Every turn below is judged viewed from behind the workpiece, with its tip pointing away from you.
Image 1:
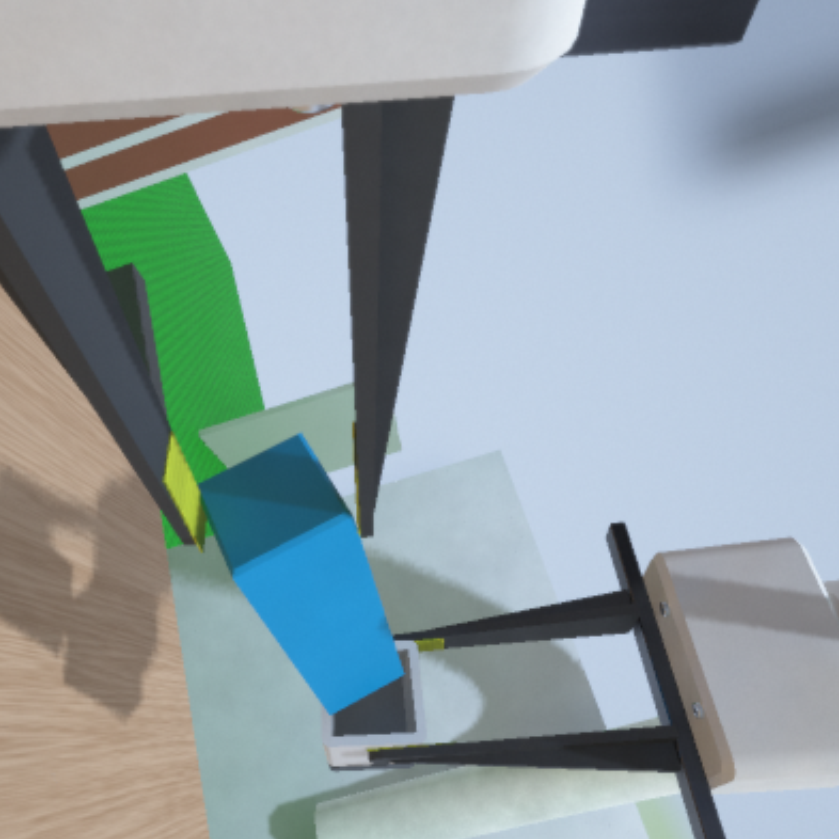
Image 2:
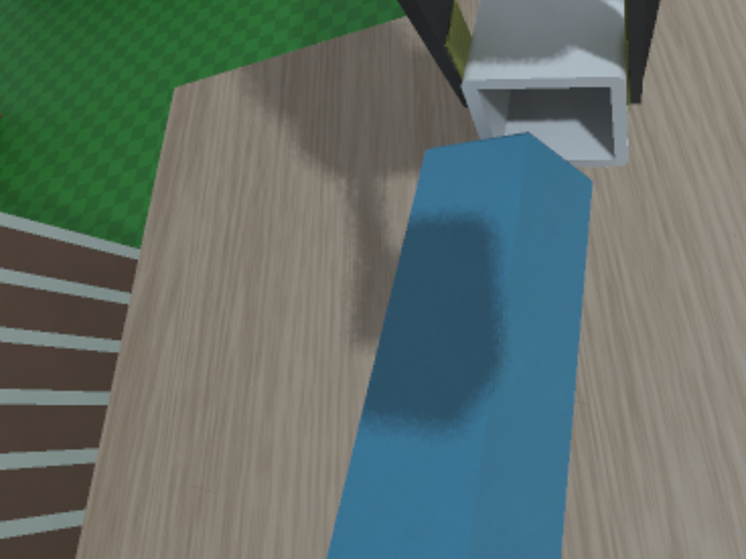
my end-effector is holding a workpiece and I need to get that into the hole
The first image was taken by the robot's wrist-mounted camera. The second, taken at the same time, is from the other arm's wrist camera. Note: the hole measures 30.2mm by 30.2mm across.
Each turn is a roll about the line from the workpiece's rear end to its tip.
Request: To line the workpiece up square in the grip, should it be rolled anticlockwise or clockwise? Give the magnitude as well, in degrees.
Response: 24 degrees clockwise
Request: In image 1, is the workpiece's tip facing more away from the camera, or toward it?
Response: Away
